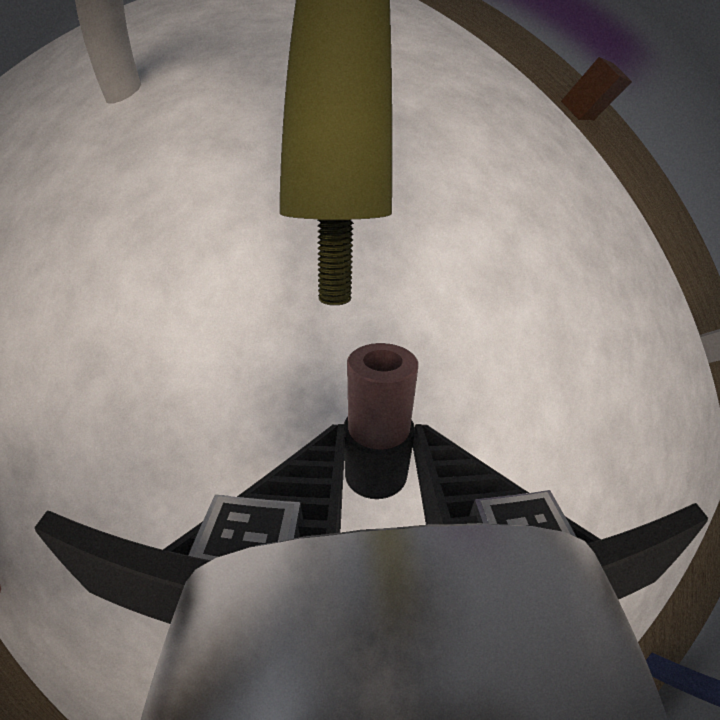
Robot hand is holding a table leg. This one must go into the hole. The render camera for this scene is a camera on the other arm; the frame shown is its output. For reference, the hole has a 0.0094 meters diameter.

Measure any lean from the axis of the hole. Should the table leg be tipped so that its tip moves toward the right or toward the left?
Its tip should move toward the right.

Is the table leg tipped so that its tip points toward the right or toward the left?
Its tip points toward the left.

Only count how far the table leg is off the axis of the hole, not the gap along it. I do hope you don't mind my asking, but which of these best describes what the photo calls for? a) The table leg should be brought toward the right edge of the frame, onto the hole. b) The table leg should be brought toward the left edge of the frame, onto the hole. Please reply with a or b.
a

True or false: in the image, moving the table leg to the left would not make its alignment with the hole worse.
False

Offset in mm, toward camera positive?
-6.5 mm

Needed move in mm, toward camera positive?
6.5 mm

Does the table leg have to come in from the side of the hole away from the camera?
Yes
